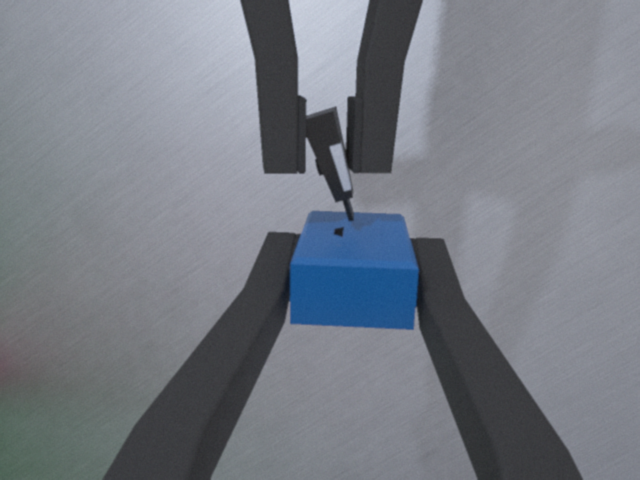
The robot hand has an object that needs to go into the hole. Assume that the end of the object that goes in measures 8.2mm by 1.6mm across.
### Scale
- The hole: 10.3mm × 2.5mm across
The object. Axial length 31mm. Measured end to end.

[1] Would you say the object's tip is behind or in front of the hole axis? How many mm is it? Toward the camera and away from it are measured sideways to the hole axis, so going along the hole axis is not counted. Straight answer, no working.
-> behind, 1.4 mm
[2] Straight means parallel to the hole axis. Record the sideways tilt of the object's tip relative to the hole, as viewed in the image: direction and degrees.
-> Right, 19°
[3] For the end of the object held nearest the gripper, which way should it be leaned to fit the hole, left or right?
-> right
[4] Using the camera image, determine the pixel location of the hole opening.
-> (338, 231)
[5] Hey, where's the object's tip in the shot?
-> (351, 218)
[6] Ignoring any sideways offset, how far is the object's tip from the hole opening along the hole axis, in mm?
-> 3.6 mm
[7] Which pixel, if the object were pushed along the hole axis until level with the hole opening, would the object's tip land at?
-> (351, 230)
